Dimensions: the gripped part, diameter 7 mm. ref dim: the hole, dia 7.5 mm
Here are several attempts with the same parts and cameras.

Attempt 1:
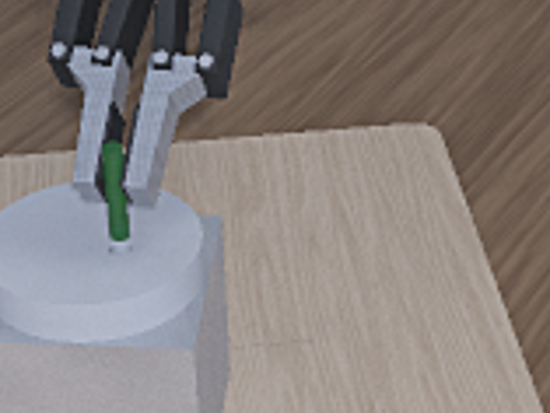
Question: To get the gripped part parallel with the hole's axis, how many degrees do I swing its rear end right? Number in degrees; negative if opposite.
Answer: 0
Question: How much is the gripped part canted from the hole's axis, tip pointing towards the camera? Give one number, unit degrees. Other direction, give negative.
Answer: 0
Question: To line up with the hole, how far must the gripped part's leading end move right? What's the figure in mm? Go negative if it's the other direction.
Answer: 0.0
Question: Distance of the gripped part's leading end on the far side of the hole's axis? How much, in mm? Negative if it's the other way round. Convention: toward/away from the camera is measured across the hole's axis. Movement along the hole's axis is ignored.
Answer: 0.0
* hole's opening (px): [121, 248]

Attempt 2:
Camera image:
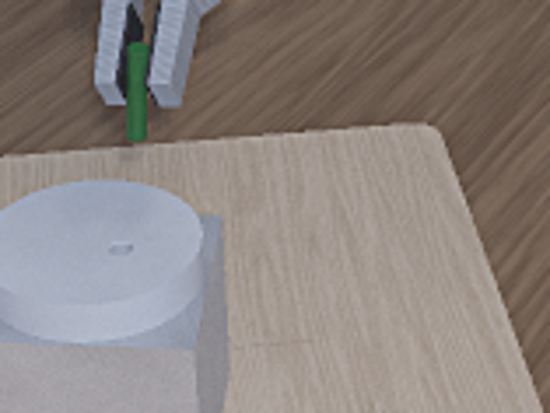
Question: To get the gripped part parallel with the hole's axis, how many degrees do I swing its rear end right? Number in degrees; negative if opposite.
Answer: -5
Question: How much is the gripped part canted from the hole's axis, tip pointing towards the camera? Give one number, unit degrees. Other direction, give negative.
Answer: -2
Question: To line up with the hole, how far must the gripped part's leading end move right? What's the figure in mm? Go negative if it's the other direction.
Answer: -8.4
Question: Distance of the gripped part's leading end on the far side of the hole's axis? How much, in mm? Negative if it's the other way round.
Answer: +26.0
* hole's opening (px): [121, 248]

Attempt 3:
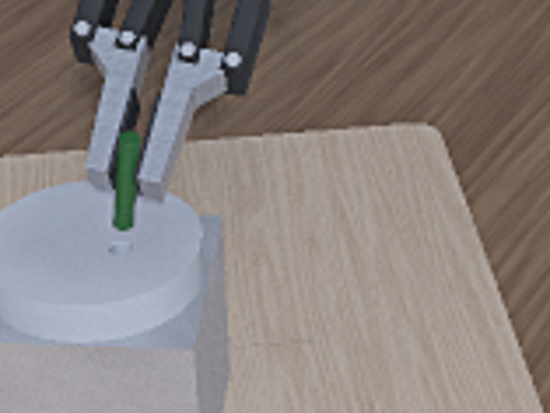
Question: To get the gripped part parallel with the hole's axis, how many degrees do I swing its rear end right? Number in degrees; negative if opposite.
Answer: -8
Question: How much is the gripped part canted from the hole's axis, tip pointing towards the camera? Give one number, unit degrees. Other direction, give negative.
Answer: -4
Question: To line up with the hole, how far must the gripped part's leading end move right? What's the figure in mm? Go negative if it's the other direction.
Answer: -1.4
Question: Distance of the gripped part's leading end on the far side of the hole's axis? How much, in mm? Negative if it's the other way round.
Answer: -7.3
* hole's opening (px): [121, 248]

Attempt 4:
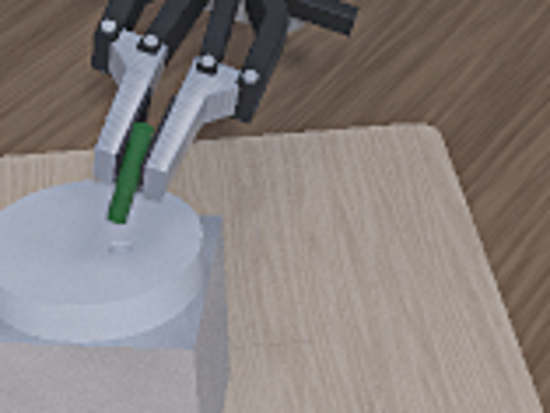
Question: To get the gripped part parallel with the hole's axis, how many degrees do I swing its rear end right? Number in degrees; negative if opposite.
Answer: -20
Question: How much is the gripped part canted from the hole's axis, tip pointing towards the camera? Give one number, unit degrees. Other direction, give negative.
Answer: +8
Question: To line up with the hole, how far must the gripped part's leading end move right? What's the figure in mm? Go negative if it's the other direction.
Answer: +0.7
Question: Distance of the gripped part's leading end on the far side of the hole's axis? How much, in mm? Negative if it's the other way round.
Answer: -1.6
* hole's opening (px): [121, 248]

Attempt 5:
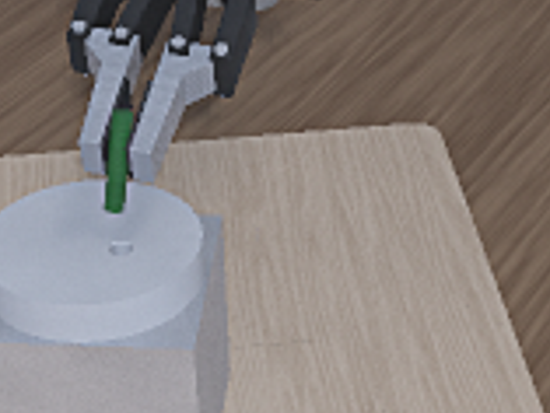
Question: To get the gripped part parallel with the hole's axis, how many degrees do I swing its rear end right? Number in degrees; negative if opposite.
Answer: -9
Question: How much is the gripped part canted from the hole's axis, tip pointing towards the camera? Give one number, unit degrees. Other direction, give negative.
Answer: +11
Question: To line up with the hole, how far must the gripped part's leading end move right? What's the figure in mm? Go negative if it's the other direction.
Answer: +1.2
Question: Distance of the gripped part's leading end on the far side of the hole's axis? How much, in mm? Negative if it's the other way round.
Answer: +10.0
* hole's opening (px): [121, 248]

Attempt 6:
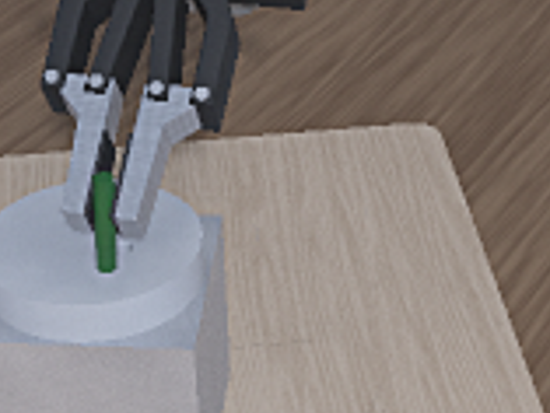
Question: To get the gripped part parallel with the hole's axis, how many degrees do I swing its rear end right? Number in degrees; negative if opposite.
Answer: -3
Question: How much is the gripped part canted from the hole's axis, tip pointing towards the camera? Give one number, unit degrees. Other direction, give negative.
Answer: 0
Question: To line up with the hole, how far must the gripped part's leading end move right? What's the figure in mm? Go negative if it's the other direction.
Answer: +5.2
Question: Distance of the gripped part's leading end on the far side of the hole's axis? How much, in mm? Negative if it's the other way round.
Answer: -14.5
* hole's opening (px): [121, 248]

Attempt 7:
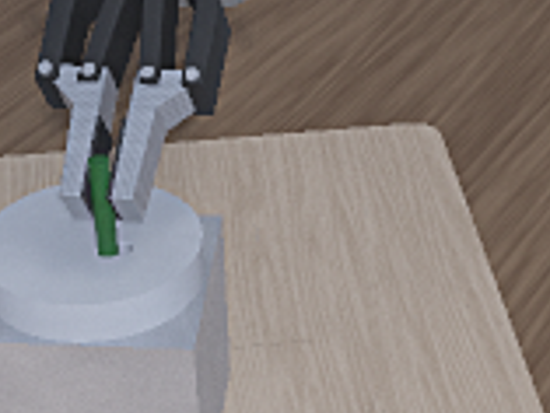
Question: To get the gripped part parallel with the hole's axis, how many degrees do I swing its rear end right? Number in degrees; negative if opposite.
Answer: +1
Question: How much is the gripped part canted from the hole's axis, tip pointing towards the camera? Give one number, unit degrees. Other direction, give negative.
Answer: +4
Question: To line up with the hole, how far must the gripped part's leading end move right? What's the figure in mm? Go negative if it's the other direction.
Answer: +4.3
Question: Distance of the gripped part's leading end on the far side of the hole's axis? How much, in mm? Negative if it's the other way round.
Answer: -6.4
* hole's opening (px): [121, 248]
